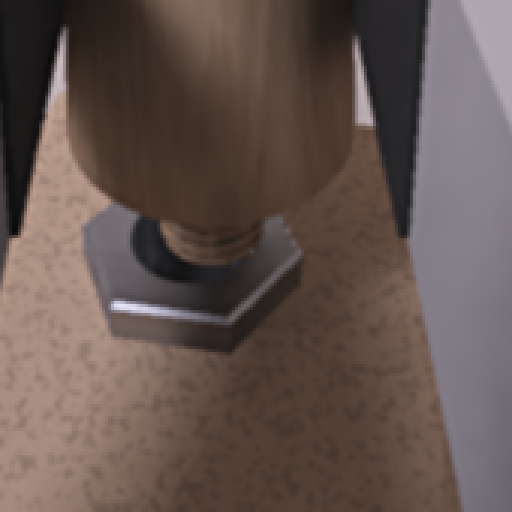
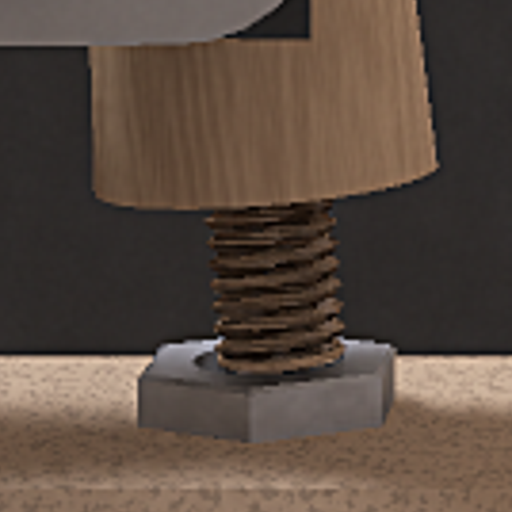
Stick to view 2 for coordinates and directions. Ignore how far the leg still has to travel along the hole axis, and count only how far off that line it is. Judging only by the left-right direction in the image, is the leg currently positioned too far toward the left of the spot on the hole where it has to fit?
No

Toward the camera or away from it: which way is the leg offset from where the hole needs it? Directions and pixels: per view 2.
Toward

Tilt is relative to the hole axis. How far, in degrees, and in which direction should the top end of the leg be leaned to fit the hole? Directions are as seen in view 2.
3.5° to the right

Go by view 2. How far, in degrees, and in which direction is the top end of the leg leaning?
3.5° to the left

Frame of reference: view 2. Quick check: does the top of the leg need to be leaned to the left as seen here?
No.
